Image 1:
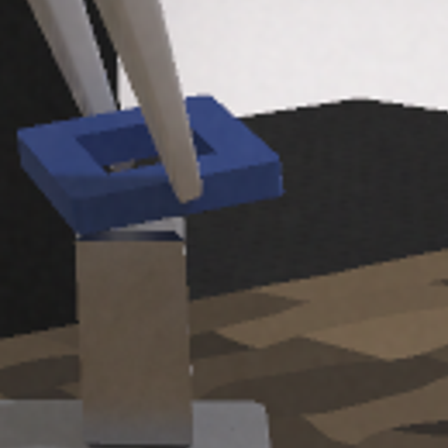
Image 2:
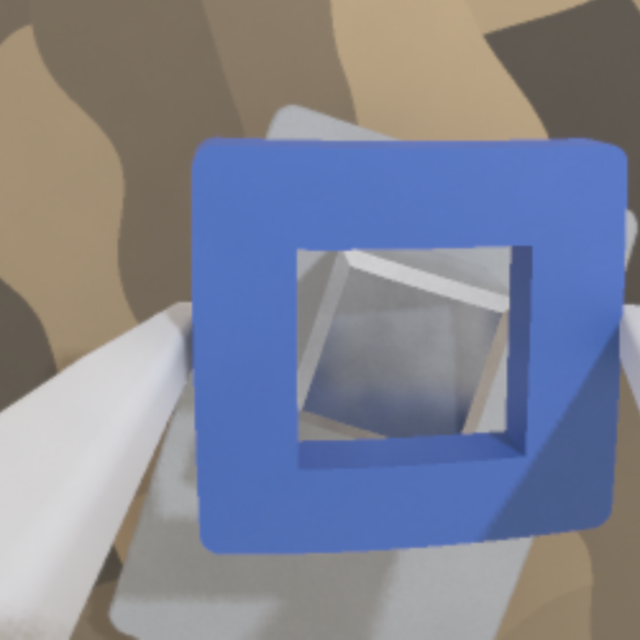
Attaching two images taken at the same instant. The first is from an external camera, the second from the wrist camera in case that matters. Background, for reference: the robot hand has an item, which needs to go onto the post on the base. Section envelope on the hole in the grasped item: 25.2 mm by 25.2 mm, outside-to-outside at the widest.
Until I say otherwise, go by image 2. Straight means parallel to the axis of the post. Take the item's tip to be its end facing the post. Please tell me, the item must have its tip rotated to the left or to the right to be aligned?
To the right.

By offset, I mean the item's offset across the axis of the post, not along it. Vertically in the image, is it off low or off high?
High

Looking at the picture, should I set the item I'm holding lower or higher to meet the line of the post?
lower

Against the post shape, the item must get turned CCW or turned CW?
CW

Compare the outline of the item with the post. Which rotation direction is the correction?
Clockwise

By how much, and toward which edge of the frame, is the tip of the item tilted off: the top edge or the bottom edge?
7° toward the top edge

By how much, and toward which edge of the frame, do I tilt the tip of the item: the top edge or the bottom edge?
7° toward the bottom edge

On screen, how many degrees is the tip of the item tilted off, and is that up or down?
7°, up
